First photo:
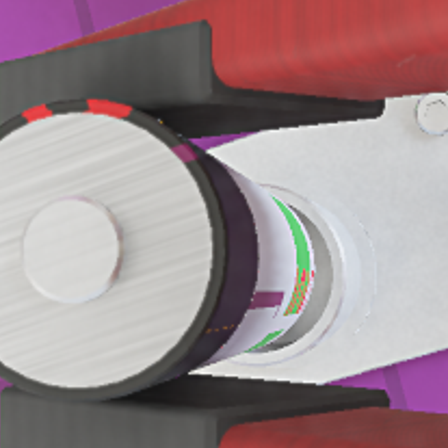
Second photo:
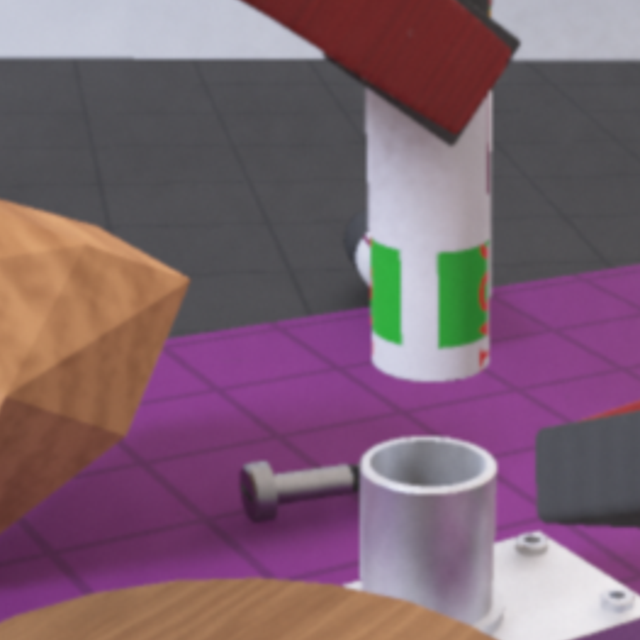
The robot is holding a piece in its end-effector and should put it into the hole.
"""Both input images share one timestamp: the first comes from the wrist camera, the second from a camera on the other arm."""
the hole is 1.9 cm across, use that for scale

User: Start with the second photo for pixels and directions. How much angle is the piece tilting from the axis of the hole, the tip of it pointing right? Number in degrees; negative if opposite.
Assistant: 1

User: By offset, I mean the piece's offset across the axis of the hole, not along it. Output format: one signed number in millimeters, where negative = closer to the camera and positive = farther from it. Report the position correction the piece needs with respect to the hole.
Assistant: 1

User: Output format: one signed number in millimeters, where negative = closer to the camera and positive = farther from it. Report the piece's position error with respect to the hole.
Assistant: -1
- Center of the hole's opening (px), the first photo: [253, 274]
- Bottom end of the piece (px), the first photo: [228, 267]
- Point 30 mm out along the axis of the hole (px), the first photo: [209, 275]
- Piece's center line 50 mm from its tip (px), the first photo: [129, 256]
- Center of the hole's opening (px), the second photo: [428, 462]
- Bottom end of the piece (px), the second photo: [431, 361]
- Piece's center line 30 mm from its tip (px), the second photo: [429, 172]
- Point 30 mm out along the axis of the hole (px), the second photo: [430, 284]
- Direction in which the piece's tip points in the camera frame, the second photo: [-0.05, 0.87, 0.50]
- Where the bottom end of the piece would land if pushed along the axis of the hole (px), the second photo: [430, 464]
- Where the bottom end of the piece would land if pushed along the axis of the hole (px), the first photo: [252, 268]
